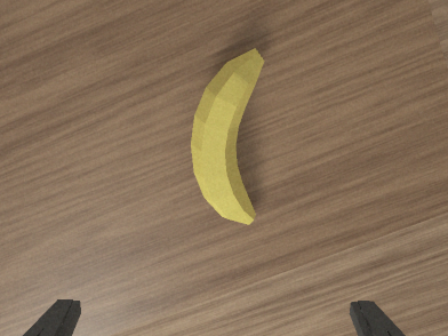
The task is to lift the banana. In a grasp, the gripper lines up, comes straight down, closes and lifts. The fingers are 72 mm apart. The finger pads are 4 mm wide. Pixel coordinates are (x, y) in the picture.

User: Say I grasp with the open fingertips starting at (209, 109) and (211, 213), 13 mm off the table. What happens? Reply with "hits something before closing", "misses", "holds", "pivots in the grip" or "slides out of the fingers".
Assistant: hits something before closing
